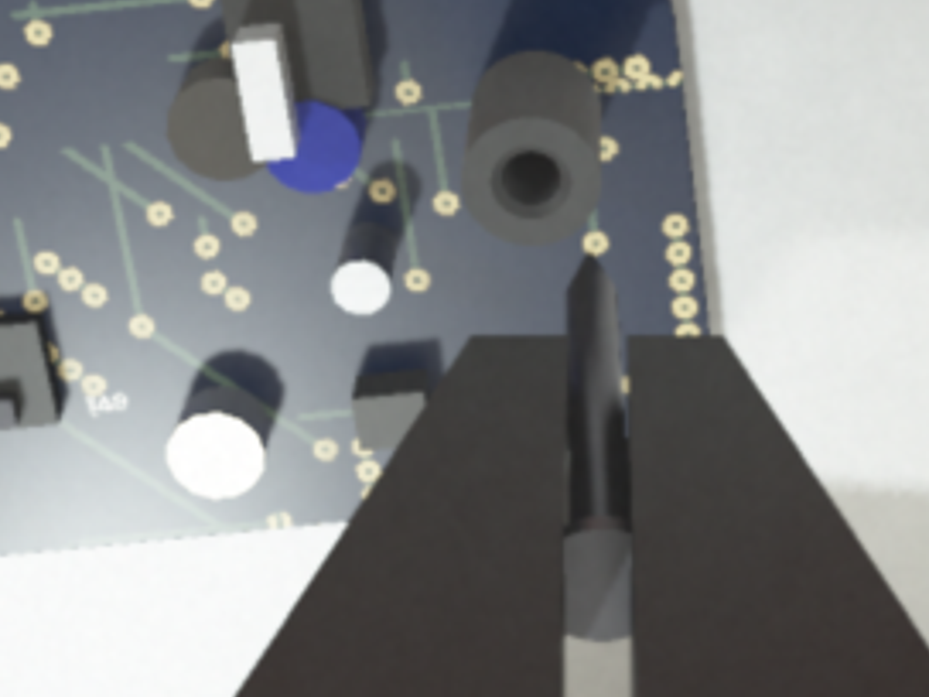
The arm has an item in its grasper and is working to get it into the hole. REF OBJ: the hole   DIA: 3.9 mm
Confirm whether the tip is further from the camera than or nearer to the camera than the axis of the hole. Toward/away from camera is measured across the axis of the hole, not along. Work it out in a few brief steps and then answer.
Tip at (589, 254), hole at (531, 182)
Gap along the axis ≈ 3.3 mm
Pushed straight in, it lands at (589, 231)
Its miss has a component of 46.6 px further from the camera
Scale that way ≈ 13.74 px/mm
Offset = 46.6 / 13.74 = 3.4 mm
Answer: further
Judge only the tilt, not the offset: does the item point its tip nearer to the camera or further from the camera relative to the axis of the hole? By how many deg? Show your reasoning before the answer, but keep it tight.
Tip at (589, 254)
30 mm back along its center line: (601, 562)
If it were straight, that would be at (587, 521)
The difference has a component of 41.8 px further from the camera
At about 16.57 px/mm, that's 41.8 / 16.57 = 2.5 mm
Its back end leans asin(2.5 / 30) = 5° that way, so its tip points nearer to the camera
Answer: nearer, 5°
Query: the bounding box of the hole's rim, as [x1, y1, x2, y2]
[501, 155, 560, 209]
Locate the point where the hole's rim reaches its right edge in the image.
(560, 183)
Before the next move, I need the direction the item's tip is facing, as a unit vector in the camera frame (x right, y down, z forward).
[-0.02, -0.40, 0.91]
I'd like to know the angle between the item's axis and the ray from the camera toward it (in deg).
32°
